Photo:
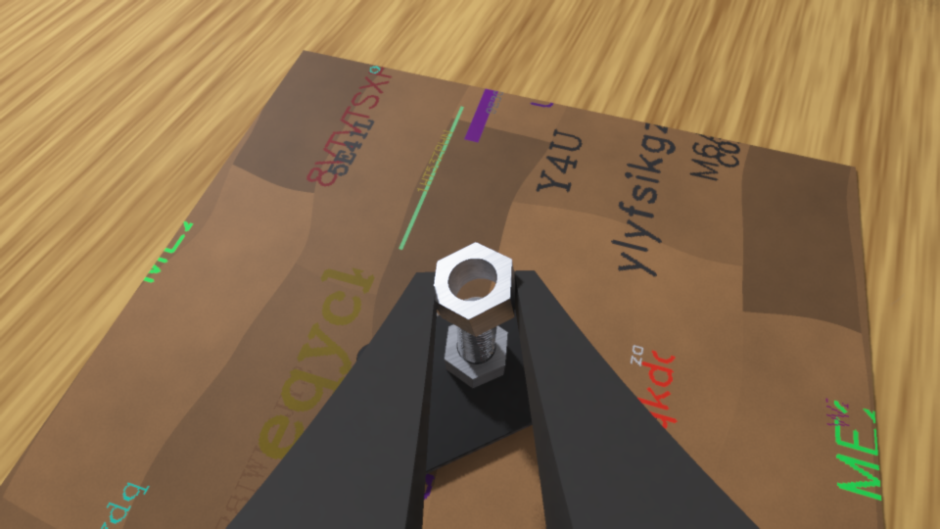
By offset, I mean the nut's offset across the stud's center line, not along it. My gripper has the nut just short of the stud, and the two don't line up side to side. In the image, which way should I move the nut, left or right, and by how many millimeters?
Left, 0.6 mm
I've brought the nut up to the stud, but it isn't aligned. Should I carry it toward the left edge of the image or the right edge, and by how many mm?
The left edge, 0.6 mm
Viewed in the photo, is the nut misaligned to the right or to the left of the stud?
Right
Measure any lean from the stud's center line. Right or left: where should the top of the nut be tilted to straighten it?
right
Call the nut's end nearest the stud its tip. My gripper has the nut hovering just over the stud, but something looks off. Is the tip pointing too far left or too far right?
Too far right.
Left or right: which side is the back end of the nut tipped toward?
Left
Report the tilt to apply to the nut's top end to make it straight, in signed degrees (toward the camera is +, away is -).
+3.4°
